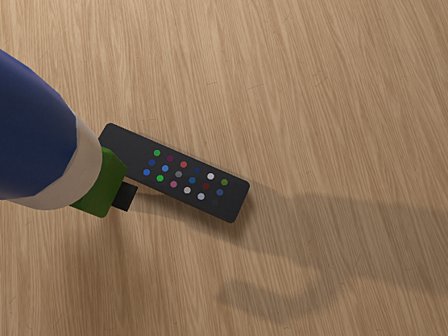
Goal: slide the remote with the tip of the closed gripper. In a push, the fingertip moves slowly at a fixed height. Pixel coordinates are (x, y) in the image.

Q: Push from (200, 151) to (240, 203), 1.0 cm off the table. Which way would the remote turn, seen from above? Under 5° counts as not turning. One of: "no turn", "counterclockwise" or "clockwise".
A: clockwise
